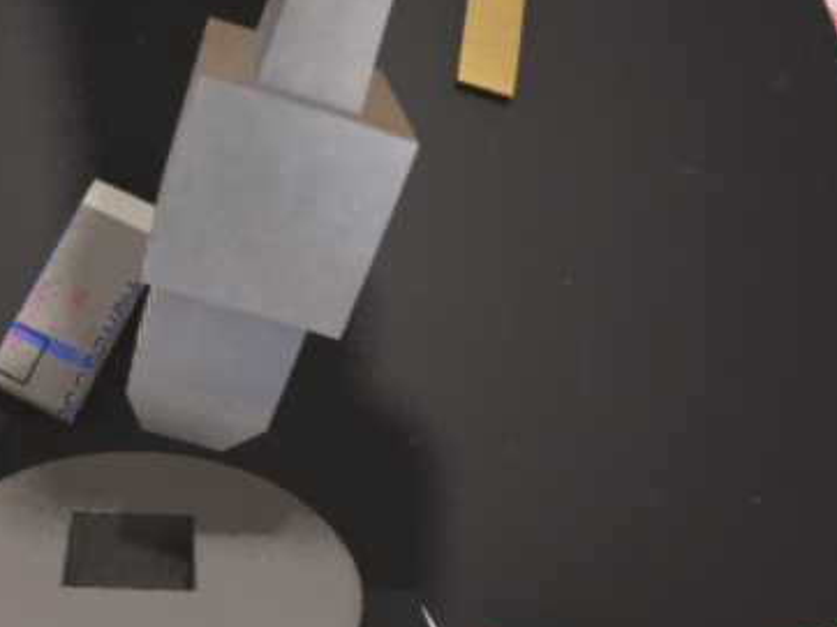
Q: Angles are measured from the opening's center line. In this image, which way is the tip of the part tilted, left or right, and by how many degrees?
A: Left, 14 degrees

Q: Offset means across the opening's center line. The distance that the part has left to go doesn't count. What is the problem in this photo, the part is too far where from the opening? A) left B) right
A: B

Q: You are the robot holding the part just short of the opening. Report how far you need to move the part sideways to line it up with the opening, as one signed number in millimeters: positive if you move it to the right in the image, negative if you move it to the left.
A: -4.9 mm

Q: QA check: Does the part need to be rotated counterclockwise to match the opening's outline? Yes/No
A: Yes

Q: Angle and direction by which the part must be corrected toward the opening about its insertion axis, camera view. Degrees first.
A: 3° counterclockwise

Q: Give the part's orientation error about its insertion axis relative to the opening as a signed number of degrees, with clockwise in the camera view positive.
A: 3°

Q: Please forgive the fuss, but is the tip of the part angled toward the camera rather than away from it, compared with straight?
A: No

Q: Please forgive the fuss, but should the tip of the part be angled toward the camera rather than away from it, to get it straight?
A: Yes
